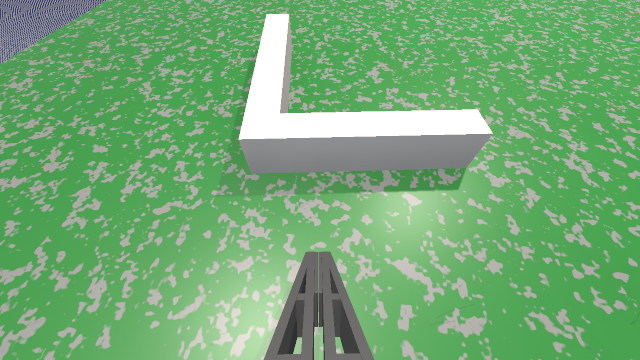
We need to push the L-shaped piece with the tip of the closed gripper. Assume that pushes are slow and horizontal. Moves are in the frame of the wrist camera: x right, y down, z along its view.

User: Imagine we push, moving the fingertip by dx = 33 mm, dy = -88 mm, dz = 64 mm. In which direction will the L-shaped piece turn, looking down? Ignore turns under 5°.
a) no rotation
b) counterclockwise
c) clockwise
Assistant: b
